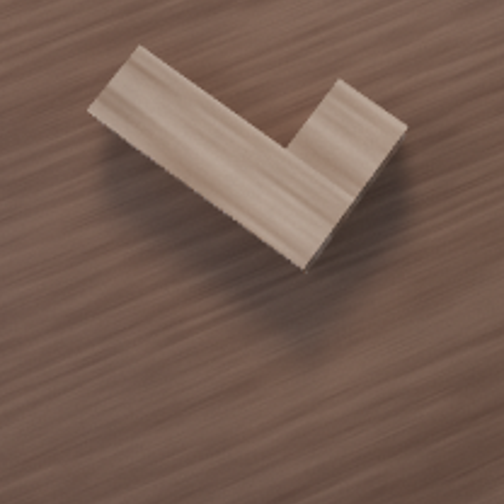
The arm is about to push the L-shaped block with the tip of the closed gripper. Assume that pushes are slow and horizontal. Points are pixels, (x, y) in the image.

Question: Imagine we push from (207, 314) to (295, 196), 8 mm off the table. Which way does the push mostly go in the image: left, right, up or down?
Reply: up

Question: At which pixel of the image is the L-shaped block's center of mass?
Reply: (254, 156)

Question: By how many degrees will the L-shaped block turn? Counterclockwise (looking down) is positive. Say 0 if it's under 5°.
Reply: 16
